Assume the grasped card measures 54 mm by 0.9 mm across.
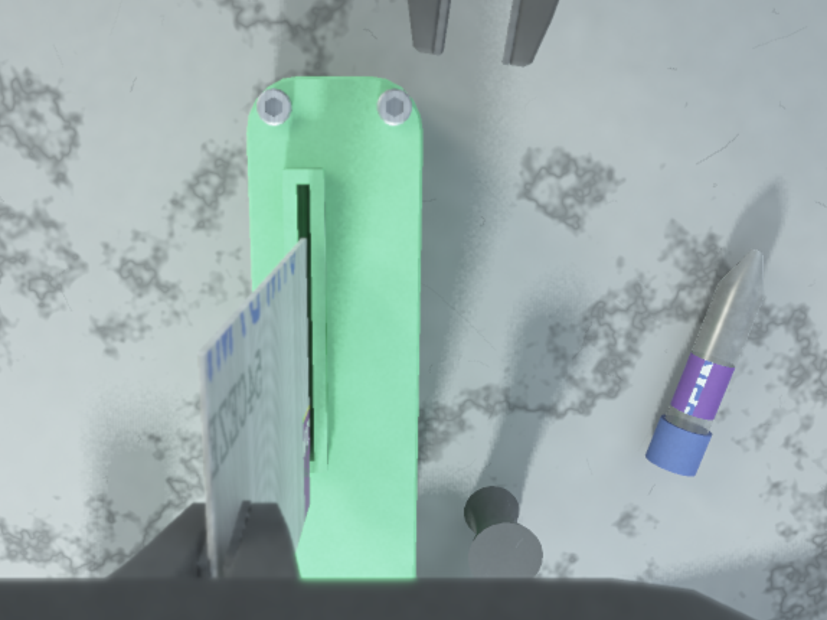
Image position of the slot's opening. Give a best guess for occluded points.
(305, 328)

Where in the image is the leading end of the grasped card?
(306, 376)

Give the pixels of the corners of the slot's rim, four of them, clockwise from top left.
(296, 183), (310, 183), (314, 461), (301, 461)

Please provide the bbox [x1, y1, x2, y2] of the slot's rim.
[296, 183, 314, 461]

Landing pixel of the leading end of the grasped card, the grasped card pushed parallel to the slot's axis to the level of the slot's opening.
(306, 373)

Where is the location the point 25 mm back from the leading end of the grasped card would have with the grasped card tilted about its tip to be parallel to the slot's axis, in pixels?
(297, 415)

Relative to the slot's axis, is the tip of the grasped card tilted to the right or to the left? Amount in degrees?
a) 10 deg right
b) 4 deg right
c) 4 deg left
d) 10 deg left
b

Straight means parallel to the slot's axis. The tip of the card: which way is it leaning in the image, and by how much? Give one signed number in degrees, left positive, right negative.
-4°

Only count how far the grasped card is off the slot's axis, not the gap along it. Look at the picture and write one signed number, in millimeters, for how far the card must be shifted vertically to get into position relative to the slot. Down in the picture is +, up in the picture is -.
-9.1 mm

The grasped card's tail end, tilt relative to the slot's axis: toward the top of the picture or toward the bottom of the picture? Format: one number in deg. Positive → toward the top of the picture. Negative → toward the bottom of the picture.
0

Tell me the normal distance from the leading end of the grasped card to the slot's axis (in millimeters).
9.1
